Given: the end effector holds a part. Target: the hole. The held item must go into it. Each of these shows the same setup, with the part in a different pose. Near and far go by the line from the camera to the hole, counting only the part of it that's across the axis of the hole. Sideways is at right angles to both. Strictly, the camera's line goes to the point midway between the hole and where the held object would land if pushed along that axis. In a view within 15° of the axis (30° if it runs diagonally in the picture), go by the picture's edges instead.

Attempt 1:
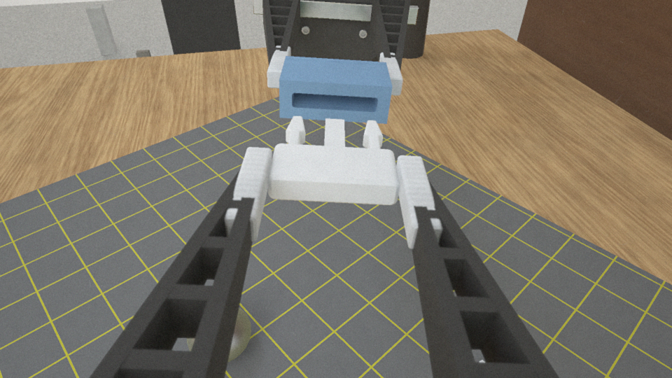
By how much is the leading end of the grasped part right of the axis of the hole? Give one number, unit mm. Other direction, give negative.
0.0

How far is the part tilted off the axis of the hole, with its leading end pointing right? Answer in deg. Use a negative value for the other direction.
0

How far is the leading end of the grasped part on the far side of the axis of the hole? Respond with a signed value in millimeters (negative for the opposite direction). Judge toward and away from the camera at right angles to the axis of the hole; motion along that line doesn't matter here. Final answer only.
0.0
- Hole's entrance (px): [334, 102]
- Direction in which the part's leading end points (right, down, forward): [0.00, -0.60, 0.80]

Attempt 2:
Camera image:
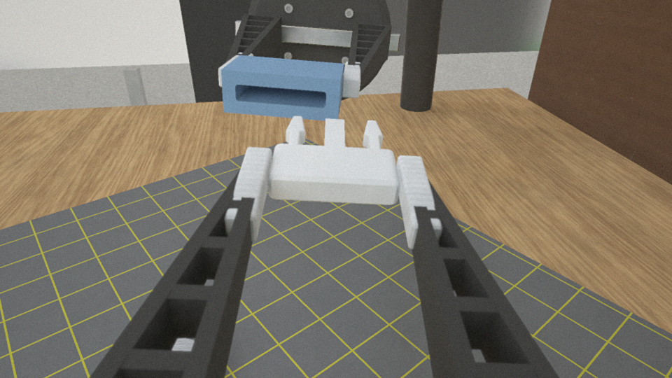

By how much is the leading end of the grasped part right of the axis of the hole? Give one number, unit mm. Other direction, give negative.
19.1

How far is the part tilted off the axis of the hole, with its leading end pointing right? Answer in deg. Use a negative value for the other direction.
-6
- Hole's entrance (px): [280, 96]
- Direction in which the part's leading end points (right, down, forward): [0.00, -0.60, 0.80]

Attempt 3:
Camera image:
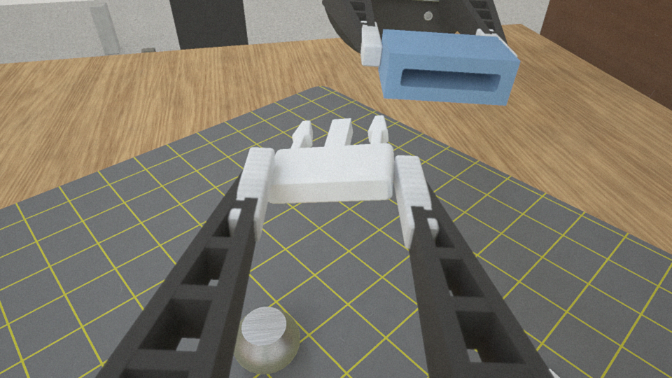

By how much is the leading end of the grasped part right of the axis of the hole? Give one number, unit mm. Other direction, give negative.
-34.4

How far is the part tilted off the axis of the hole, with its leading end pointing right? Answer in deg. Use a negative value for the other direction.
8

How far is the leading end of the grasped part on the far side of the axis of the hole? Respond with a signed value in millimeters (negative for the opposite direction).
4.0
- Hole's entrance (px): [450, 80]
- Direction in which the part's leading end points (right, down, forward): [0.14, -0.60, 0.79]

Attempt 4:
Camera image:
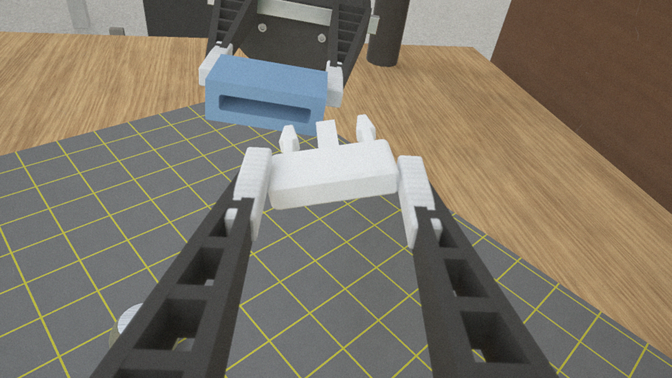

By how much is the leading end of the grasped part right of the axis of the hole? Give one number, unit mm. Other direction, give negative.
19.9

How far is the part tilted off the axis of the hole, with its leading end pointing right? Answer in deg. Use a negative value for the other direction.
-4
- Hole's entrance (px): [265, 109]
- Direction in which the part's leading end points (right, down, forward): [-0.08, -0.58, 0.81]

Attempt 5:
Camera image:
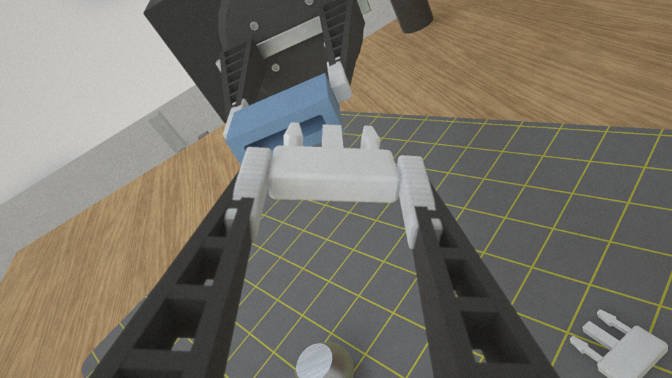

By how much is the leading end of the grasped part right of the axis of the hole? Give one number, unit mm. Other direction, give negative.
15.2

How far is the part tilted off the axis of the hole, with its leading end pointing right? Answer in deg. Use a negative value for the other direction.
2

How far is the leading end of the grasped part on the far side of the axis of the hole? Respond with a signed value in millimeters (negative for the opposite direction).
-6.6
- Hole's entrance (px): [285, 137]
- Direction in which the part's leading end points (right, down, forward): [-0.03, -0.53, 0.85]

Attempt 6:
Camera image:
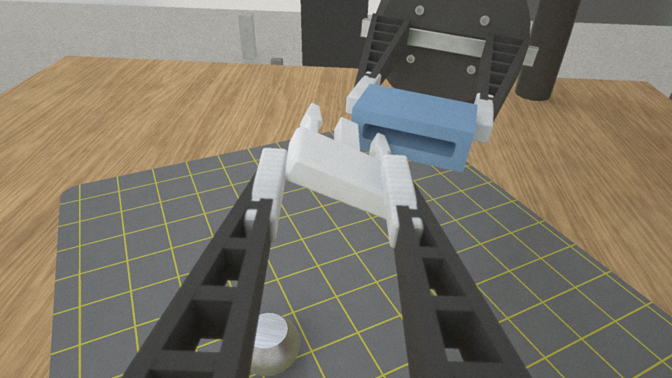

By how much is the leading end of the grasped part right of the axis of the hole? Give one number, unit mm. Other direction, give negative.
-19.3

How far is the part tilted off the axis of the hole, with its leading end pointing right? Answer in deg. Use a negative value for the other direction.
-17
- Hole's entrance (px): [407, 140]
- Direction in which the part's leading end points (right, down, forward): [0.00, -0.60, 0.80]

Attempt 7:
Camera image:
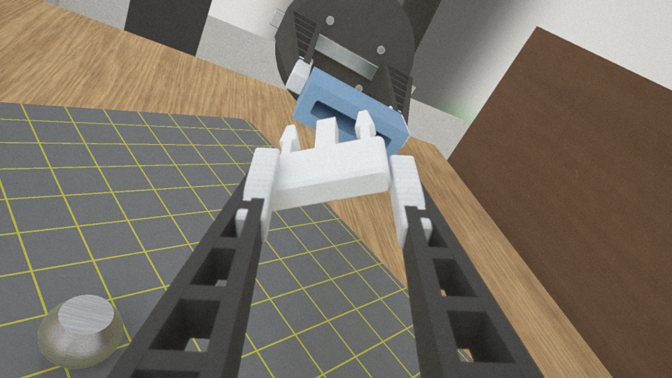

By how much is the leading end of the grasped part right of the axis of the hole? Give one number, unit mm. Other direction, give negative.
-7.7

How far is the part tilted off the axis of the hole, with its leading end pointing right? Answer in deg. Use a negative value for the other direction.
0

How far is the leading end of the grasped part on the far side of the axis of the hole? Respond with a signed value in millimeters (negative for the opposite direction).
-4.6
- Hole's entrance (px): [351, 126]
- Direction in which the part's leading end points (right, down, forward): [0.00, -0.60, 0.80]

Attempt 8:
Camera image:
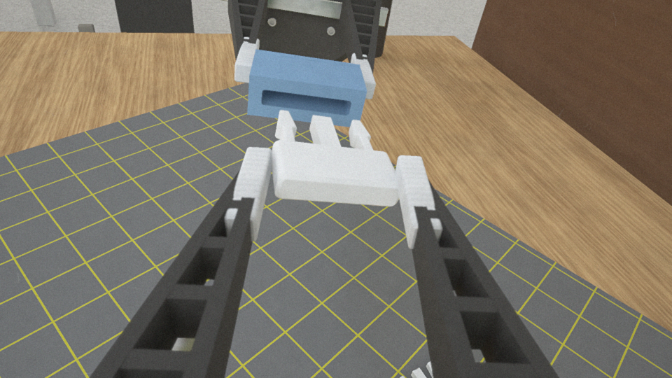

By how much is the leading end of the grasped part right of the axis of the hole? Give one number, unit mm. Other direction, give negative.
4.0

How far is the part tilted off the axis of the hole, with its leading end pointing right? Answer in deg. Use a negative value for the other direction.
-7

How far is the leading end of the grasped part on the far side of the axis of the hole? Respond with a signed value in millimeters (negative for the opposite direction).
1.1
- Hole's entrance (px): [306, 102]
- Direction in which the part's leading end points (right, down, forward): [-0.19, -0.63, 0.76]
